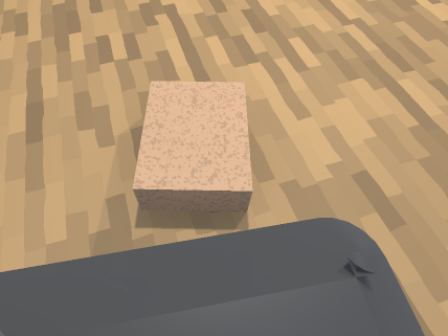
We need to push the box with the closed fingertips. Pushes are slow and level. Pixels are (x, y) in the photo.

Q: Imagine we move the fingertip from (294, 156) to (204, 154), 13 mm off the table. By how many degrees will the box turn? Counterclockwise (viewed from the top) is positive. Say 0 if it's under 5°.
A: -16

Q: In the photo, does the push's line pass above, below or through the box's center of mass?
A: Below it

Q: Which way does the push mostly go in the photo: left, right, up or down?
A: left
